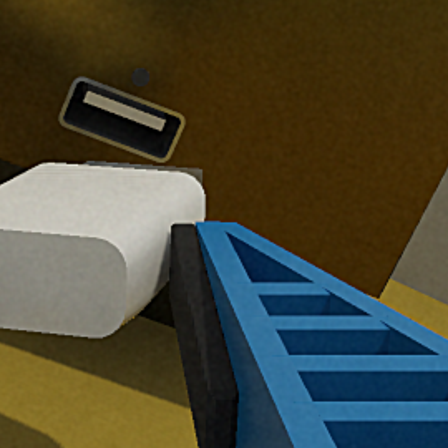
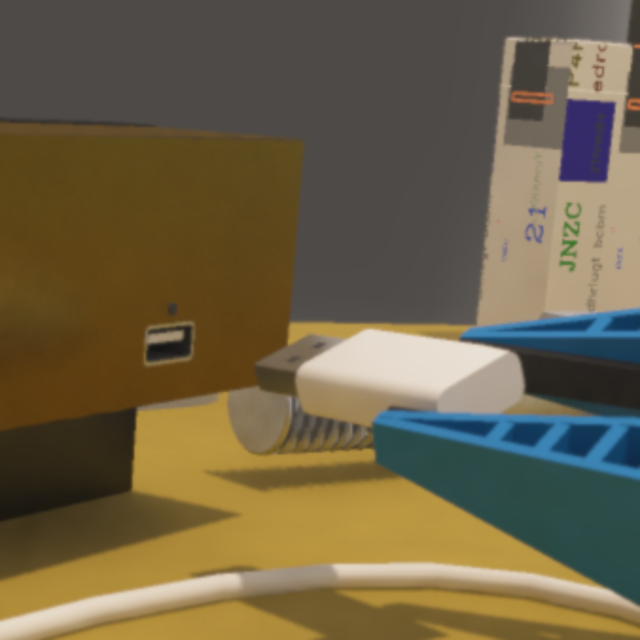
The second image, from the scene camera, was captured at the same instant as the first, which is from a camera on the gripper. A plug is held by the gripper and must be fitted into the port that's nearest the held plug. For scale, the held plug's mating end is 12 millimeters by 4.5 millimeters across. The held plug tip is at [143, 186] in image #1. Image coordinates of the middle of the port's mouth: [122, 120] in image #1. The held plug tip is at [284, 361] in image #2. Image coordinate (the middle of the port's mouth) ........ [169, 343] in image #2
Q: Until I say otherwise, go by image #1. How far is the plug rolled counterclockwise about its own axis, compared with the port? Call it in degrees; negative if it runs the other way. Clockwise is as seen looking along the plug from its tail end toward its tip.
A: 21

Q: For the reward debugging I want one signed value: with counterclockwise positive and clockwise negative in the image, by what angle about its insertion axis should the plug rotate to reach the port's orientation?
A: -21°

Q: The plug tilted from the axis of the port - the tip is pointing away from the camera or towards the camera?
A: Away

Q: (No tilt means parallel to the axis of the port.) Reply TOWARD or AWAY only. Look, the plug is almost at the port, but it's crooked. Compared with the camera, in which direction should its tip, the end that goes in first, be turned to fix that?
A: TOWARD

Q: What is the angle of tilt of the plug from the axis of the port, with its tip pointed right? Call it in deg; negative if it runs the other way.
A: 15

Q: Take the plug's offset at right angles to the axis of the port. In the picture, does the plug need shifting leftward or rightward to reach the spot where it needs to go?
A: It needs shifting leftward.

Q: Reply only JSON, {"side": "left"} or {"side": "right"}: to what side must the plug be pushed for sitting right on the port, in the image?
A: {"side": "left"}

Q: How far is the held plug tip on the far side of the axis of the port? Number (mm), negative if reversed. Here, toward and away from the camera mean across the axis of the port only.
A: 1.0

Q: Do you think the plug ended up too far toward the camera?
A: No
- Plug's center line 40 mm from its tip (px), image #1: [22, 277]
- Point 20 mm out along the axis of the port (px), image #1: [131, 178]
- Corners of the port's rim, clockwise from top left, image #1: [78, 79], [182, 119], [164, 160], [61, 121]
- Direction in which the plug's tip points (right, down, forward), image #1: [0.29, -0.22, 0.93]
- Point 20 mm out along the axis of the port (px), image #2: [278, 360]
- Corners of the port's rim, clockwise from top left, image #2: [147, 329], [192, 324], [190, 356], [145, 363]
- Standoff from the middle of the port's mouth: 20.3 mm
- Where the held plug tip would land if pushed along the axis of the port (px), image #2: [174, 344]
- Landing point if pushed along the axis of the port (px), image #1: [132, 126]

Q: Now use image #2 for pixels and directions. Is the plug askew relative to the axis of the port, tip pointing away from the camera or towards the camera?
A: Away

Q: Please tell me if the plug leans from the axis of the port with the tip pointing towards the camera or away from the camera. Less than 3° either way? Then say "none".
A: Away
